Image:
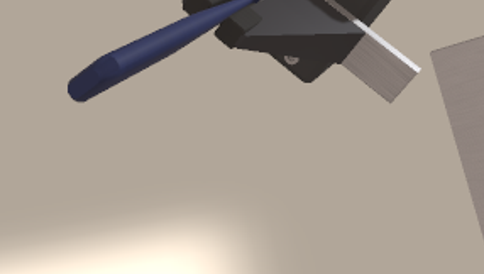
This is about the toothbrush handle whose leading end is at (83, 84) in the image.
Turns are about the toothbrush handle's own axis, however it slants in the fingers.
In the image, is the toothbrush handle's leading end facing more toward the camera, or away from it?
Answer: toward
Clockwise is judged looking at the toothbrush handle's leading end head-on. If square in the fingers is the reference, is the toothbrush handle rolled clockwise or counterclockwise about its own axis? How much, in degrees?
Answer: clockwise, 18°
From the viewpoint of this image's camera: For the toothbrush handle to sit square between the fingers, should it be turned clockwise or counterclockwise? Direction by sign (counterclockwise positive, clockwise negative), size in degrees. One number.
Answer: 18
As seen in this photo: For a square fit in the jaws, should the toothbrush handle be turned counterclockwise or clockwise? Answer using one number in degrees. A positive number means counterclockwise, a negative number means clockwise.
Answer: 18
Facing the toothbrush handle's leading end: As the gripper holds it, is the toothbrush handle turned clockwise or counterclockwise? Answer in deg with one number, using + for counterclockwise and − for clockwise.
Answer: -18
